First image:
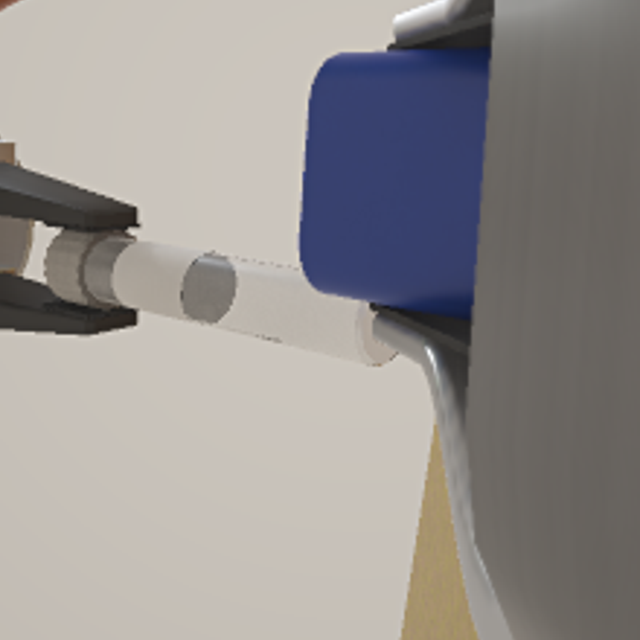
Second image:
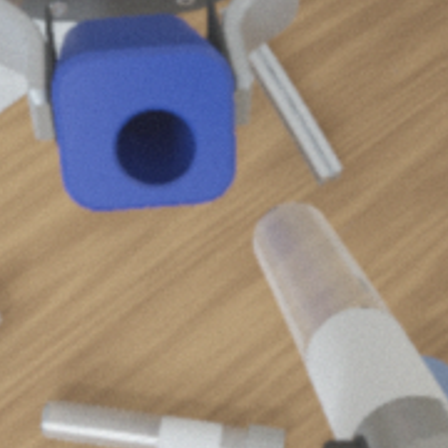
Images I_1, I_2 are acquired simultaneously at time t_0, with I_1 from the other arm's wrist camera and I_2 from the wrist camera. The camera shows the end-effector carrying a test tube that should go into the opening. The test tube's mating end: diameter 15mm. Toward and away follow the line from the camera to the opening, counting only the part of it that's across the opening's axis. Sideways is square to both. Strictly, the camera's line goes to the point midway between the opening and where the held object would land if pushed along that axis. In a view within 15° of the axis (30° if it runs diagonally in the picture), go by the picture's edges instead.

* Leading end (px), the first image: (386, 324)
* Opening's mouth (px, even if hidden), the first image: (383, 187)
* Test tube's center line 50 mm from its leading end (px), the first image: (196, 286)
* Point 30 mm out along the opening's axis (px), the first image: (246, 176)
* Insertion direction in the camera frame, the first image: [0.78, 0.05, -0.63]
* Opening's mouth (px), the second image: (156, 148)
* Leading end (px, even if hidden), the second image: (290, 237)
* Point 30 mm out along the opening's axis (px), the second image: (170, 197)
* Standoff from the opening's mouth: 9.8 mm
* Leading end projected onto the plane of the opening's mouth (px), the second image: (280, 219)
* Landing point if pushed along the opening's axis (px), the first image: (433, 333)
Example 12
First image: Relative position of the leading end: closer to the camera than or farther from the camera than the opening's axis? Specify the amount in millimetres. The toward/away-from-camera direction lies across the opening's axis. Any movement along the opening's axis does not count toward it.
Farther, 18.9 mm
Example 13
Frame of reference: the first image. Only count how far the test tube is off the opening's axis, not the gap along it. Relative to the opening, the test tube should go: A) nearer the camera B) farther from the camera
A
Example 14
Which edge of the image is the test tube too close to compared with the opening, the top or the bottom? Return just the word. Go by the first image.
bottom
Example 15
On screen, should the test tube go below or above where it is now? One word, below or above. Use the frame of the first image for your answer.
above
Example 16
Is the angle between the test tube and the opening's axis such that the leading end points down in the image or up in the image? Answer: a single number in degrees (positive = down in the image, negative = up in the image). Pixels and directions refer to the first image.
0
